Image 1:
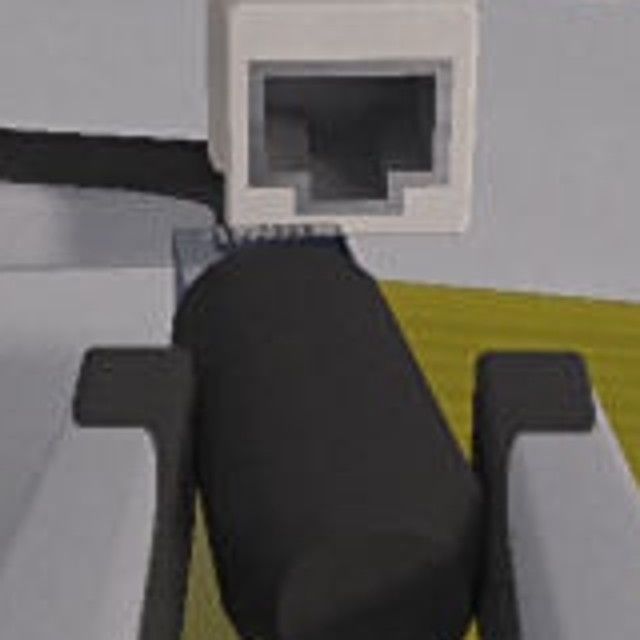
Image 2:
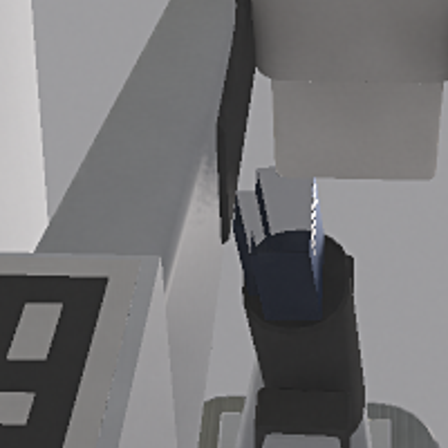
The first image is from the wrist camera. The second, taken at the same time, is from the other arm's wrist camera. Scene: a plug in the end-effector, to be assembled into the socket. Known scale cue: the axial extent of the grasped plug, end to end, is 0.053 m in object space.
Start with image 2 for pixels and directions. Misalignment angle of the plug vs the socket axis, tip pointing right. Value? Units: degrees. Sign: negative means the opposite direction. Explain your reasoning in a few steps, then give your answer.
Tip at (282, 208)
30 mm back along its center line: (307, 337)
If it were straight, that would be at (289, 358)
The difference has a component of 17.9 px right
At about 7.74 px/mm, that's 17.9 / 7.74 = 2.3 mm
Its tail end leans asin(2.3 / 30) = 4° that way, so its tip points left
Final answer: -4
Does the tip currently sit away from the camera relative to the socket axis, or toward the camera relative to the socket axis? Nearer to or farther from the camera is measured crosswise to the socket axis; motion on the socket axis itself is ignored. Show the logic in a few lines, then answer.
Image 2: tip at (282, 208), socket at (356, 120)
Image 1: tip at (255, 268), socket at (350, 124)
Let g be the gap along the axis, d the offset away from image 2's camera, and s the offset to the right in image 2
s ≈ -8.4 mm
In image 2 it looks 10.0 mm out along the axis: 0.69 g - 0.73 d - 0.03 s = 10.0
In image 1 it looks -8.1 mm across the axis (right is positive): 0.98 d + 0.21 s = -8.1
Solving: g = 7.3 mm, d = -6.5 mm
Final answer: toward
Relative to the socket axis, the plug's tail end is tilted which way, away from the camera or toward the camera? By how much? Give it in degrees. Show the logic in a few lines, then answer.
Tip at (282, 208)
30 mm back along its center line: (307, 337)
If it were straight, that would be at (289, 358)
The difference has a component of 19.1 px away from the camera
At about 6.76 px/mm, that's 19.1 / 6.76 = 2.8 mm
Its tail end leans asin(2.8 / 30) = 5° that way, so its tip points toward the camera
Final answer: 5 degrees away
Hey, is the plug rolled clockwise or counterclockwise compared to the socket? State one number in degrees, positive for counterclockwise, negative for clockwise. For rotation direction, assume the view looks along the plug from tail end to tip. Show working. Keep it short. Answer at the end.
Across its tip, its midline runs from (243, 208) to (321, 207)
Matched to the socket, that would run from (243, 208) to (321, 207)
So it's rolled about 0°
Final answer: 0
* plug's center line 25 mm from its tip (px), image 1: (300, 398)
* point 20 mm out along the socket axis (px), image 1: (365, 226)
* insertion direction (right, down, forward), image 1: [-0.01, -0.48, 0.87]
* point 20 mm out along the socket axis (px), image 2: (354, 232)
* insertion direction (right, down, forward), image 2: [-0.01, -0.76, -0.66]
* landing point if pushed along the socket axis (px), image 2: (280, 165)
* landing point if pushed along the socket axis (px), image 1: (253, 231)
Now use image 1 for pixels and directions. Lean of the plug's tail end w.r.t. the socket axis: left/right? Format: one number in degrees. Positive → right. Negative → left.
6
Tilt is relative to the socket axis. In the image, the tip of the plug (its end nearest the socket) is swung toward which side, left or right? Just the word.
left
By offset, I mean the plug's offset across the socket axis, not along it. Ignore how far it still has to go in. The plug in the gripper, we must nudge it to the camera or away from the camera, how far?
To the camera, 7.5 mm.
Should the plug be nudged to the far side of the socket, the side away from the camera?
No
